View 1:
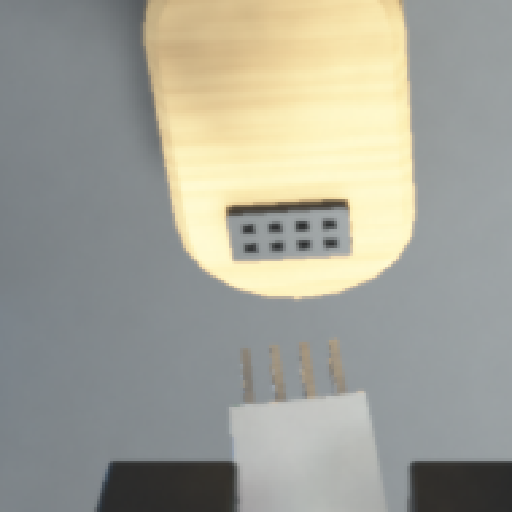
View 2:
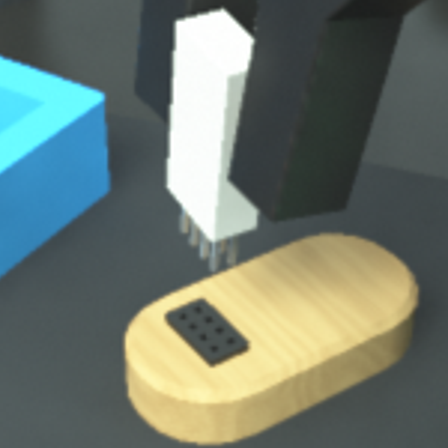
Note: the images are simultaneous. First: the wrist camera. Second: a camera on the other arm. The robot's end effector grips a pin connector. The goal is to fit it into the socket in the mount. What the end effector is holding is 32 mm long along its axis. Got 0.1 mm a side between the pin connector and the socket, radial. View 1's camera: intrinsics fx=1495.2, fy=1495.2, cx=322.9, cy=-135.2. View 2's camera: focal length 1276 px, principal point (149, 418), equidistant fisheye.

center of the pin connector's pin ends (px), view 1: (289, 356)
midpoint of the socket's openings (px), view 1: (289, 236)
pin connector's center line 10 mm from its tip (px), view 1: (302, 456)
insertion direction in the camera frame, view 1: [-0.01, -0.55, 0.83]
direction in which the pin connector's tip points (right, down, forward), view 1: [-0.13, -0.54, 0.83]
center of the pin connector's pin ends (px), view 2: (207, 246)
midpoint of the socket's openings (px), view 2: (206, 327)
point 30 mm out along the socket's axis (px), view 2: (206, 140)
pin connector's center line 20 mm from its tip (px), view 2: (218, 123)
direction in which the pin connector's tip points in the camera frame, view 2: [-0.03, 0.62, 0.78]
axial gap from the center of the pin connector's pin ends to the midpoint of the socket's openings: 14 mm
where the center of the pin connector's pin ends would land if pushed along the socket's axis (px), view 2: (207, 327)
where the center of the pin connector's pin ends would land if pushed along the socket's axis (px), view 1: (290, 235)
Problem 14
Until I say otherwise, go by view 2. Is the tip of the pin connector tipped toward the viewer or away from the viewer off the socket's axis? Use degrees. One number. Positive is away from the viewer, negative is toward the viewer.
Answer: 6
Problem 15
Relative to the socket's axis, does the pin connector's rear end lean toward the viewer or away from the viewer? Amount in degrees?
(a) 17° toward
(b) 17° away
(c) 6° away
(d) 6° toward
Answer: d
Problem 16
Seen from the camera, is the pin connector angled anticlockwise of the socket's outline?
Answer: No
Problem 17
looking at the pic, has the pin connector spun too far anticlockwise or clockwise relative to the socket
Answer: clockwise
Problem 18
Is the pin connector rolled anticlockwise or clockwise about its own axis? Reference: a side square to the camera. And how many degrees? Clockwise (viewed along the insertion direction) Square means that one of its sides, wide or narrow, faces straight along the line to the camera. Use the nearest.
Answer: 33° anticlockwise
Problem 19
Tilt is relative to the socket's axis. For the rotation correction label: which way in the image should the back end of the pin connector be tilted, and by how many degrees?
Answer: Left, 4°
